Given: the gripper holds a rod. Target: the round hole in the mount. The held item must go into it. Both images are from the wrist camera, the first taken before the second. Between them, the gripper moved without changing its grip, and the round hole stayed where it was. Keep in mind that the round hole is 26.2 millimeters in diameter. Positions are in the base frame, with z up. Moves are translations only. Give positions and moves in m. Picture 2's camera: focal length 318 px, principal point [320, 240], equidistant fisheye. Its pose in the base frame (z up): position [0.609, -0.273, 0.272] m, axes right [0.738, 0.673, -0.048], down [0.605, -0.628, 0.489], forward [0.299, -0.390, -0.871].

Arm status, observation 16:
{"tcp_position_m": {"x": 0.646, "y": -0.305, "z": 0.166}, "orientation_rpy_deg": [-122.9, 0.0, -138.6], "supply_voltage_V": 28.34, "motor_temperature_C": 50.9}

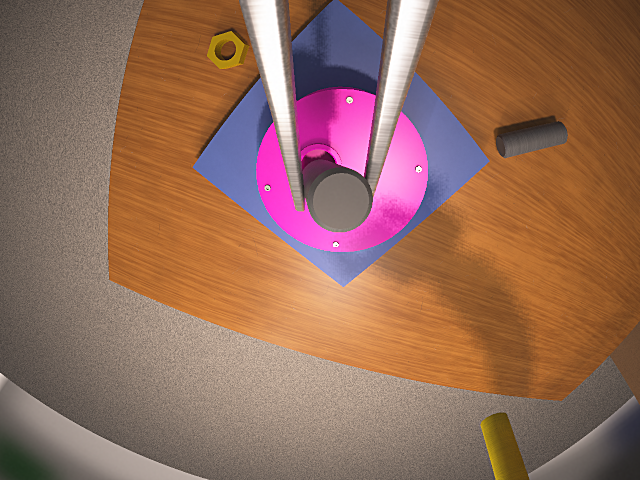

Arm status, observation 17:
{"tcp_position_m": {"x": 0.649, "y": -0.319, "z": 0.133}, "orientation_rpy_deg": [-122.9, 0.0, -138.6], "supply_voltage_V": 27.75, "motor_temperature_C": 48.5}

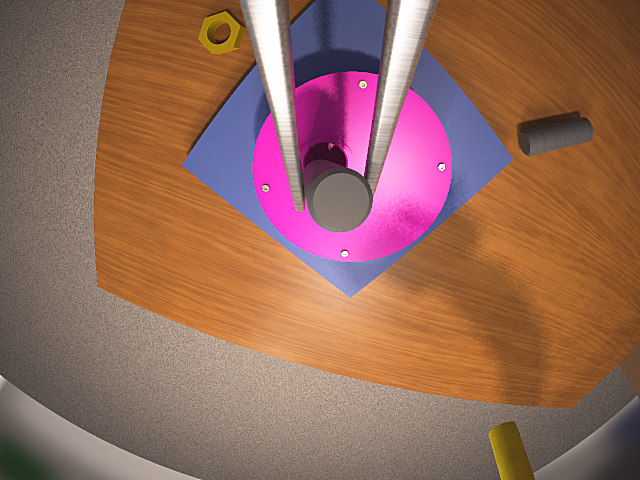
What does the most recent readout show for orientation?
[-122.9, 0.0, -138.6]
